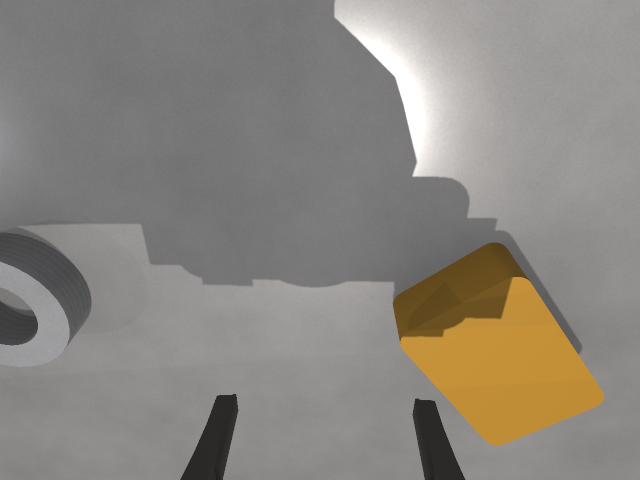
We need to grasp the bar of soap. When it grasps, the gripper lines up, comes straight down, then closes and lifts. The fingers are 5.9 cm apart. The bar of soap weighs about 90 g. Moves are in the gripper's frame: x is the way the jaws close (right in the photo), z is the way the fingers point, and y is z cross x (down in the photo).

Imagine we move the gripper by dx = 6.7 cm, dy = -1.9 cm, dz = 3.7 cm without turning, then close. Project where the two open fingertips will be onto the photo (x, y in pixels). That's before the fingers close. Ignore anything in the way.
[424, 294] and [578, 297]

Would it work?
No
